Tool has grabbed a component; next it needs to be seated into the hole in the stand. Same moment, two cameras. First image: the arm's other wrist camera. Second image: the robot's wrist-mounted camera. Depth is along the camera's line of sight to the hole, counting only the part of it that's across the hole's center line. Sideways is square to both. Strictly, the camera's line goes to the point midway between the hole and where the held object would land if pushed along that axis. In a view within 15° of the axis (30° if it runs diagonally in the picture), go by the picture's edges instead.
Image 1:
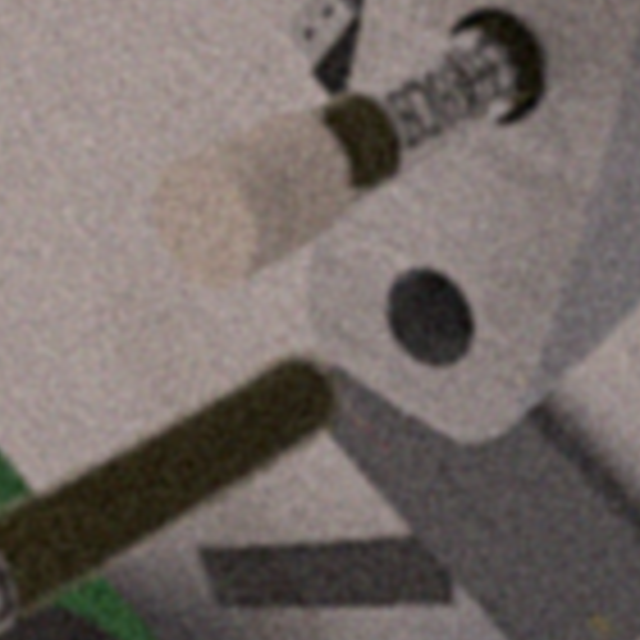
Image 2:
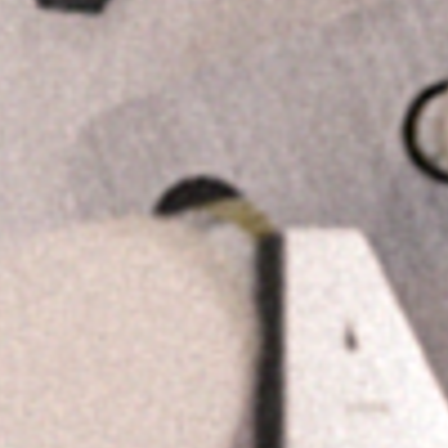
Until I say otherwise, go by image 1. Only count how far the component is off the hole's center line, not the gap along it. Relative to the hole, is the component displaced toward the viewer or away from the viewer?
Toward the viewer

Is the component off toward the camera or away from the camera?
toward the camera

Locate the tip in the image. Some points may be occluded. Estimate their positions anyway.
(310, 389)

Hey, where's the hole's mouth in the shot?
(429, 318)

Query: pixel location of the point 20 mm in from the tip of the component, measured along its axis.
(175, 471)

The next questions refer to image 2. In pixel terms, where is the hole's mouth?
(202, 228)

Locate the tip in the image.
(232, 245)

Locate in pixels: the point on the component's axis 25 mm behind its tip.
(214, 262)

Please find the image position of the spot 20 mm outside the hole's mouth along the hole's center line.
(187, 240)

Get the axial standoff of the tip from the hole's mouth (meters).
0.027

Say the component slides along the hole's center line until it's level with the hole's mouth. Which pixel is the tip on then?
(245, 228)

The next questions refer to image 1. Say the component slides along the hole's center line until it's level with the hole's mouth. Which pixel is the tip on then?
(451, 291)

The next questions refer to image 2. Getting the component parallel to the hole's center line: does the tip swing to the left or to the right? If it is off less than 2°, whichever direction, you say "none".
none

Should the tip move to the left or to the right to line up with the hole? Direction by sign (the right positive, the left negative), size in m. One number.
-0.005

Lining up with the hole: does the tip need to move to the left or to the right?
Left
